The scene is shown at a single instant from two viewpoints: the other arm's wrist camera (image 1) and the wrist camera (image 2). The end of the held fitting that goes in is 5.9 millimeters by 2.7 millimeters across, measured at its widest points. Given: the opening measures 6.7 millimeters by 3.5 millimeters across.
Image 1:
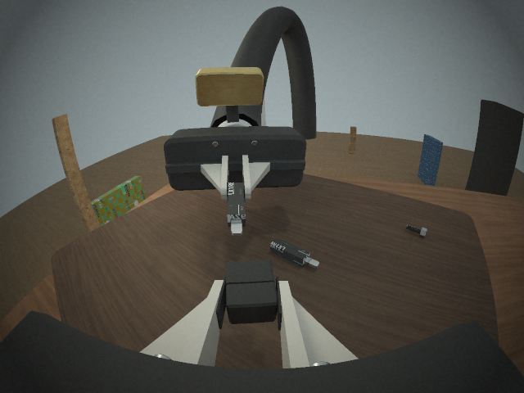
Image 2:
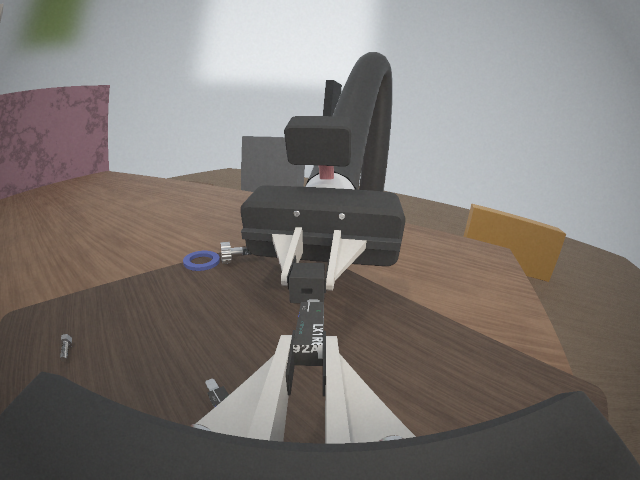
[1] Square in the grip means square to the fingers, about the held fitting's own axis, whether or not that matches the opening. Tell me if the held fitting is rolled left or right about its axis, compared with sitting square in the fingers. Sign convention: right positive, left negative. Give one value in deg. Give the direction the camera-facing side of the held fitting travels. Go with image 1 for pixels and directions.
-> +1.2
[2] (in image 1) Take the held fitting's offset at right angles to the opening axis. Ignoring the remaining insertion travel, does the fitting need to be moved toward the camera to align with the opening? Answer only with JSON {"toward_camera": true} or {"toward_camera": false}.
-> {"toward_camera": false}
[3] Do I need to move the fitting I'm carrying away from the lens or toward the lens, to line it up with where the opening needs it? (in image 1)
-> I need to move it away from the lens.
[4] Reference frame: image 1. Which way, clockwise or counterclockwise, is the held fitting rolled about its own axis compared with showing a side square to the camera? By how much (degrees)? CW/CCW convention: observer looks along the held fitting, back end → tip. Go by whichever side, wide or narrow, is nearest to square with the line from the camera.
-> Unclear from this view: somewhere between 4.0° clockwise and 28.0° counterclockwise. A closer look or another angle would help.
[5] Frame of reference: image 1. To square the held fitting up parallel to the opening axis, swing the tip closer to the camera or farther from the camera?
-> Closer
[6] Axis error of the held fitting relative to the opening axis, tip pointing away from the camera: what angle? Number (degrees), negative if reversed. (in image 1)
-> +4.4
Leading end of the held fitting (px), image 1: (236, 234)
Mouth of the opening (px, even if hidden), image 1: (248, 272)
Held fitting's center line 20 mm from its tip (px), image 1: (236, 211)
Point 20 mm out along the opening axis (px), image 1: (246, 244)
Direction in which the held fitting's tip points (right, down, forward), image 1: [0.11, 0.59, -0.80]
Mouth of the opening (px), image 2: (306, 291)
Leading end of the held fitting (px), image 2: (313, 301)
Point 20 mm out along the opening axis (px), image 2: (303, 308)
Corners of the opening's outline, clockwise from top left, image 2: (300, 288), (312, 288), (312, 293), (301, 293)
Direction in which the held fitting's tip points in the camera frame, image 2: [0.02, -0.21, 0.98]
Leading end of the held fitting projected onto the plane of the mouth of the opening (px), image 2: (315, 282)
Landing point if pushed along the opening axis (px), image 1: (237, 265)
